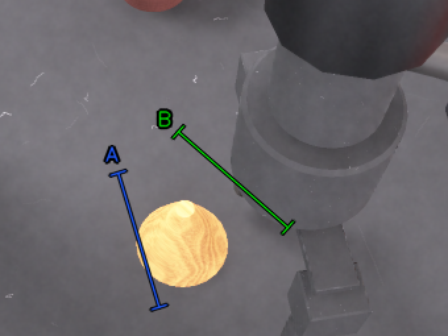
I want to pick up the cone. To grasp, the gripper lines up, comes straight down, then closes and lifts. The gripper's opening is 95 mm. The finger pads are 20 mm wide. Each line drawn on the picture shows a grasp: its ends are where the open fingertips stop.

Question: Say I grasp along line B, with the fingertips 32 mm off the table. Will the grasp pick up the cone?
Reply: No
